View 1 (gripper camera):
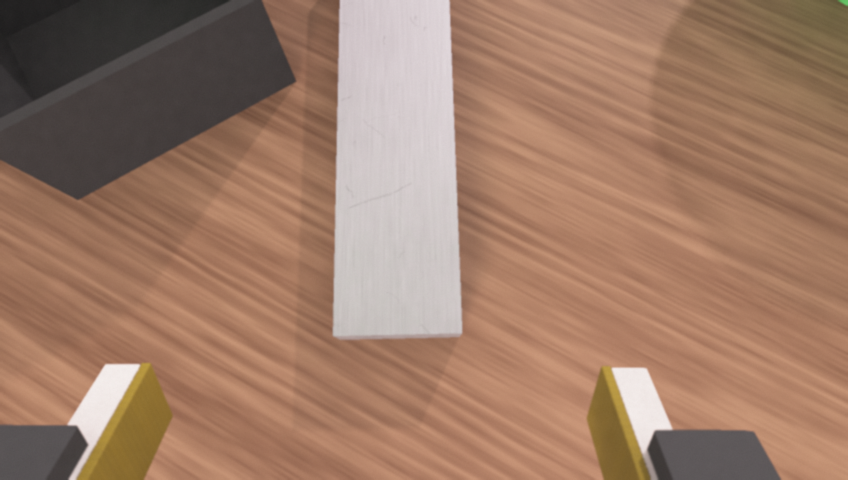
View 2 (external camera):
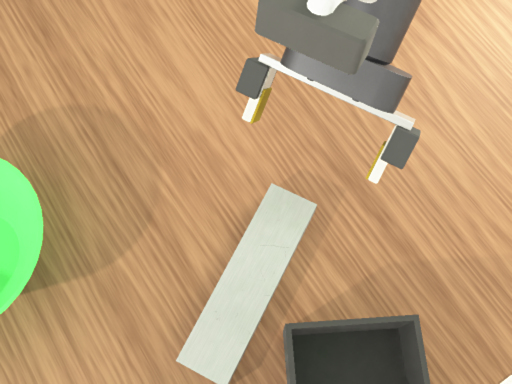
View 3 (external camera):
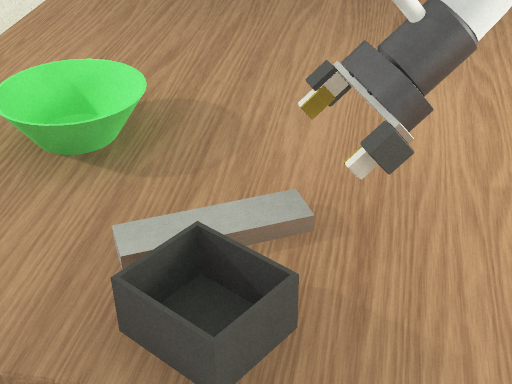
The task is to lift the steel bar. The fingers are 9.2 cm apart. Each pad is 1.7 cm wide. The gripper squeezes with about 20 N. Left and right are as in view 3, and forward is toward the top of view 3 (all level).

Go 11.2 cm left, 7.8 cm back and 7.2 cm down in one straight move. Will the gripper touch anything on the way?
Yes
